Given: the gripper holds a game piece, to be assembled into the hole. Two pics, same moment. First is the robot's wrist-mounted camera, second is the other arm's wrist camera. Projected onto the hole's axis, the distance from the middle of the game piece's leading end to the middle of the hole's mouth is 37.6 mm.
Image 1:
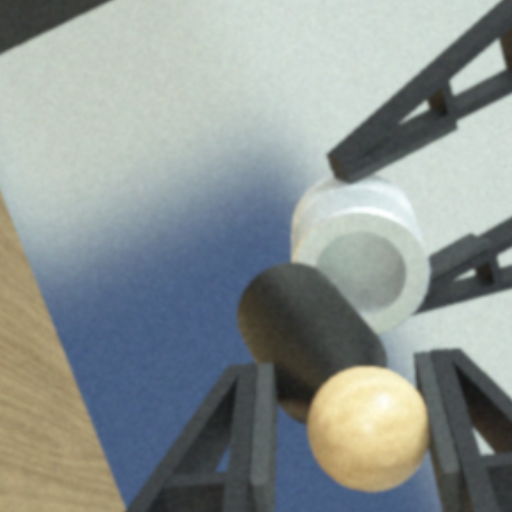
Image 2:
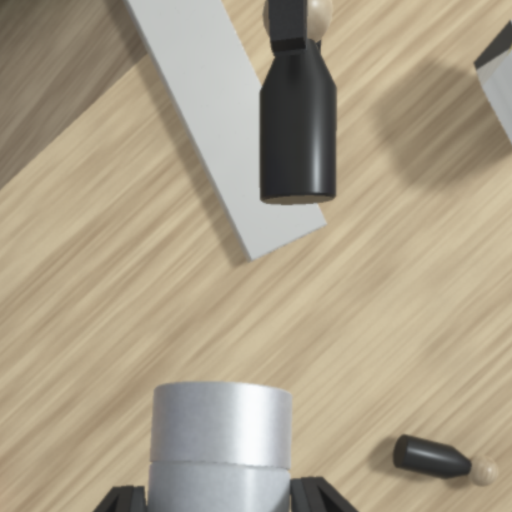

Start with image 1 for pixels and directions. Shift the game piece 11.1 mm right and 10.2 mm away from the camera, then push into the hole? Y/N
No. Tilt the game piece's back end 15 deg left, pivoting on its leading end. Then make that move, and push it straight in.
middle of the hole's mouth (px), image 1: (360, 274)
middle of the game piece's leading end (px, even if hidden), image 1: (287, 311)
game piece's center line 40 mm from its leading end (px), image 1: (388, 457)
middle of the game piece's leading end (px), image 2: (297, 200)
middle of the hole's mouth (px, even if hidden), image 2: (222, 391)
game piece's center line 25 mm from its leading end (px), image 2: (297, 62)
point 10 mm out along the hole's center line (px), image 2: (225, 333)
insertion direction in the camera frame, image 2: [-0.06, 0.98, -0.18]
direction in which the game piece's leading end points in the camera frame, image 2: [0.02, 1.00, 0.07]
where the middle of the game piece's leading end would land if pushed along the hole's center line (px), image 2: (292, 401)
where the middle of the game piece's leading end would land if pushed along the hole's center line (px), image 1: (289, 221)

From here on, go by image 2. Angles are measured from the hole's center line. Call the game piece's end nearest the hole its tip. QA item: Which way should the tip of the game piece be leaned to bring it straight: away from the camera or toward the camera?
The tip should be leaned 15° toward the camera.

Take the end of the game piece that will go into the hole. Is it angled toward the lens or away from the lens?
Away from the lens

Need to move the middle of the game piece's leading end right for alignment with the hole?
no

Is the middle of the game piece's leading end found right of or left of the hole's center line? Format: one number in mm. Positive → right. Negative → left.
12.0
